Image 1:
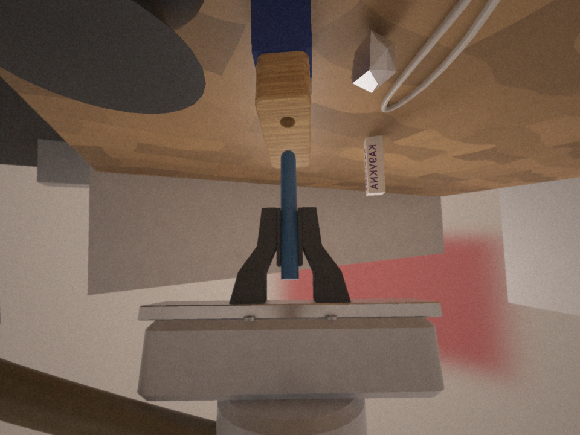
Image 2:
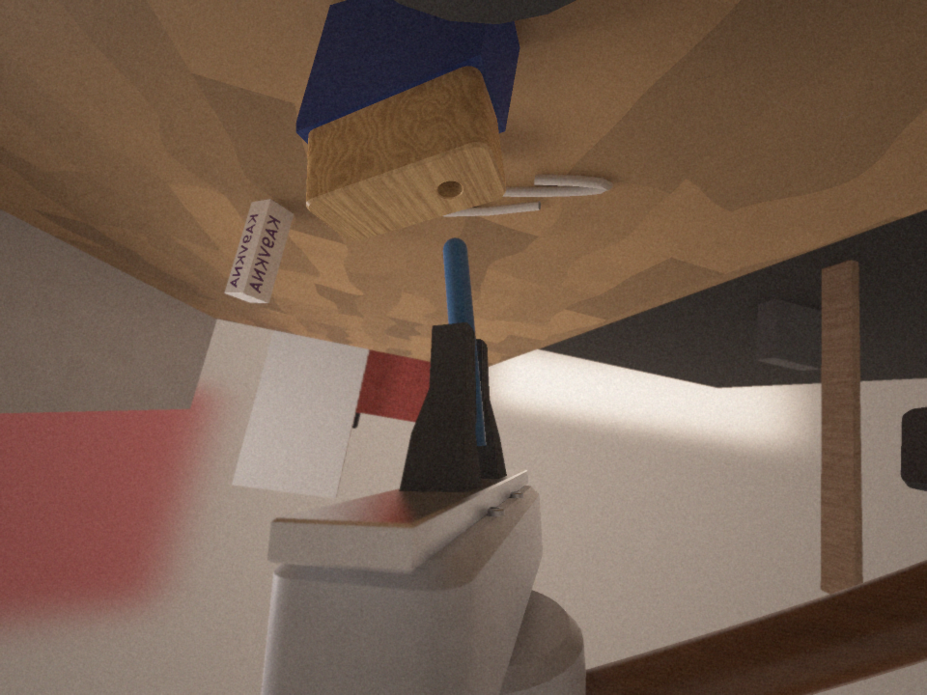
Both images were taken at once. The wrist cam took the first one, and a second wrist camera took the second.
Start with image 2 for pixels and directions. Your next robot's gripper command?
It's lined up and straight, so slide it straight in.
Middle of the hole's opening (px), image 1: [287, 122]
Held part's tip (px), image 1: [288, 151]
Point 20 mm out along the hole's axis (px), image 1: [287, 151]
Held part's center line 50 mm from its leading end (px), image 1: [289, 237]
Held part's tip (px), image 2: [454, 239]
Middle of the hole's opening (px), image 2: [450, 190]
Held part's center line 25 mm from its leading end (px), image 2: [460, 306]
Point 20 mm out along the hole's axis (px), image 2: [454, 239]
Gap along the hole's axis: 20.1 mm
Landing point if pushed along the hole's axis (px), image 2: [450, 190]
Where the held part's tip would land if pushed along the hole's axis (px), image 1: [287, 122]
